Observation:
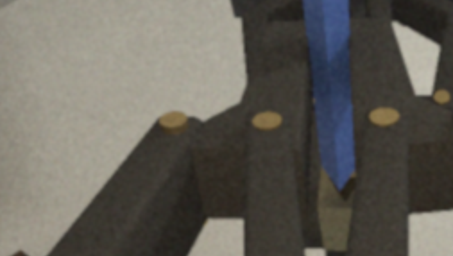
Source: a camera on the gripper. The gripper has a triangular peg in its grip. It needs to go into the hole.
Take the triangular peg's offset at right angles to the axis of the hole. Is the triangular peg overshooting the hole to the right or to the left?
left
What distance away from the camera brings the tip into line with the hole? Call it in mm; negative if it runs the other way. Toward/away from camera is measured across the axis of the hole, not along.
1
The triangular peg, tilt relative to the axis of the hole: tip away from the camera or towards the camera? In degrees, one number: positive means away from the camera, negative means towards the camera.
0
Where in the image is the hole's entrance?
[345, 185]
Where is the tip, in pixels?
[339, 174]
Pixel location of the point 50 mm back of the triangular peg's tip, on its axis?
[327, 33]
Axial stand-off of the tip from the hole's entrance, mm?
6 mm
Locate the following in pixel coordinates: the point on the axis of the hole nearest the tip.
[344, 171]
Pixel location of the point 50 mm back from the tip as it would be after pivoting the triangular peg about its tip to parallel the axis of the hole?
[327, 33]
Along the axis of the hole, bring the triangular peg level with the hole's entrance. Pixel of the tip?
[340, 187]
